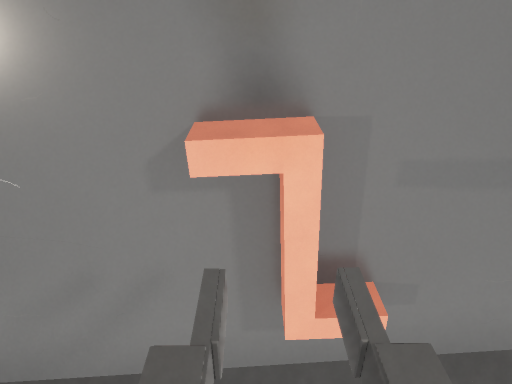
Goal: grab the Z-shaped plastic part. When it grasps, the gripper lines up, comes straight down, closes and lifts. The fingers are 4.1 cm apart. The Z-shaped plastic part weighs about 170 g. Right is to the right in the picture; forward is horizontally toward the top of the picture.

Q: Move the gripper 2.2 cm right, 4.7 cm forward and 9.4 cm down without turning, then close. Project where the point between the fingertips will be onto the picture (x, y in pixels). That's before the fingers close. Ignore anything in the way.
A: [310, 102]

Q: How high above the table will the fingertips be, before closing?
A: 1.2 cm

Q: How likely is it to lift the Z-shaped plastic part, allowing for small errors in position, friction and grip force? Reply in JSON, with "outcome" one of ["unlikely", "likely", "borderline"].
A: {"outcome": "unlikely"}

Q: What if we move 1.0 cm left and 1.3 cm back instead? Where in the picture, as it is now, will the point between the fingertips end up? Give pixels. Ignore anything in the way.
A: [255, 309]

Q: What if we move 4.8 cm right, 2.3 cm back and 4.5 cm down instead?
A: [362, 256]

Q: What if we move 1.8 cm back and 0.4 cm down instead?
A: [277, 312]

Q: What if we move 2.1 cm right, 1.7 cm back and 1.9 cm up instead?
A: [341, 358]

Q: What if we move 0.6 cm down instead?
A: [279, 274]

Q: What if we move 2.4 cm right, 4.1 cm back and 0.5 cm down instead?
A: [329, 346]

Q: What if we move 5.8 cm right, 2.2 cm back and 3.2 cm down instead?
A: [392, 271]
